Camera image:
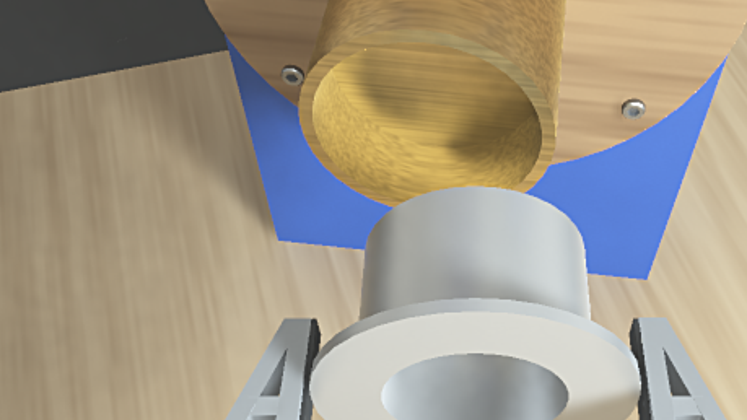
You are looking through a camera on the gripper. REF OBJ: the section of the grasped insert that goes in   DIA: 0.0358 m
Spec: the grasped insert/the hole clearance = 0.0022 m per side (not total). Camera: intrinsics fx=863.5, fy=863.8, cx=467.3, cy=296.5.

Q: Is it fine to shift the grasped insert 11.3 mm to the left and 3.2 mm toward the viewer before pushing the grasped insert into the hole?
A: No. Swing the grasped insert's tail end 6 deg to the left, pivoting on its leading end. Then make that move, and push it straight in.
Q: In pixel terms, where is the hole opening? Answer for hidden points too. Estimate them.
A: (426, 133)
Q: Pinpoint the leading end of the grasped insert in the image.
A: (474, 258)
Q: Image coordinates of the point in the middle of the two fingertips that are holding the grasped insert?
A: (474, 325)
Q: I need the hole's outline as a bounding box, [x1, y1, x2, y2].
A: [312, 42, 541, 207]
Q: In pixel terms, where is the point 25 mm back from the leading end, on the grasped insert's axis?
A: (474, 395)
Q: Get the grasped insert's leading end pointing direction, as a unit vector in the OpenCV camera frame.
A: [0.00, -0.83, 0.55]
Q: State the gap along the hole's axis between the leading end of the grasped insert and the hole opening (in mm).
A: 22.4 mm
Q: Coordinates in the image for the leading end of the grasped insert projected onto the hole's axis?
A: (407, 236)
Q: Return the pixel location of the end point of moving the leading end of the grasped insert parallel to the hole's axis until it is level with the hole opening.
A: (487, 156)
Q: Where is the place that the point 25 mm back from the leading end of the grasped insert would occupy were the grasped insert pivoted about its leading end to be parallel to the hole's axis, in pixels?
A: (456, 394)
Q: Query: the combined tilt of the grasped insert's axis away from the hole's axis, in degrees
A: 6 deg
